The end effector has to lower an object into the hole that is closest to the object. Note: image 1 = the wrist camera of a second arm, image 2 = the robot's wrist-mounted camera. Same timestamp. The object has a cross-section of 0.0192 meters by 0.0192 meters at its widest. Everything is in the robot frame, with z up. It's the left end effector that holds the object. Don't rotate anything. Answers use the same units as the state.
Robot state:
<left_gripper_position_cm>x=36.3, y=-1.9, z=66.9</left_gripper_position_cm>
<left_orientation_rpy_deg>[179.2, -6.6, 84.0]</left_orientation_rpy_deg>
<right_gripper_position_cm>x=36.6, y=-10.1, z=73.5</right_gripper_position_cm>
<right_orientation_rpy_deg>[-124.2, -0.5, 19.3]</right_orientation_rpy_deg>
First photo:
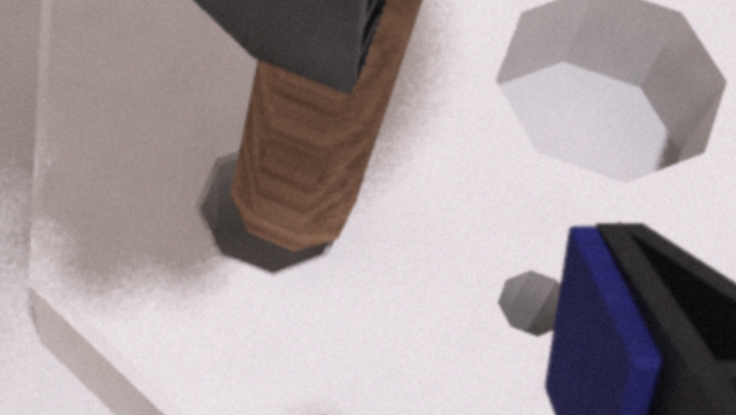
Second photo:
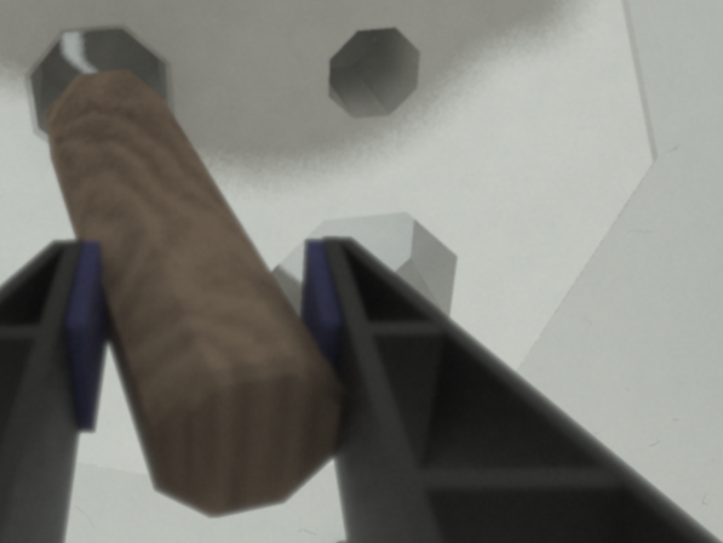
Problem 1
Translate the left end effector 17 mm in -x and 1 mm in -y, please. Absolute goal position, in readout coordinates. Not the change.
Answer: x=34.6, y=-2.0, z=66.9
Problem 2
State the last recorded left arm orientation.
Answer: [179.2, -6.6, 84.0]
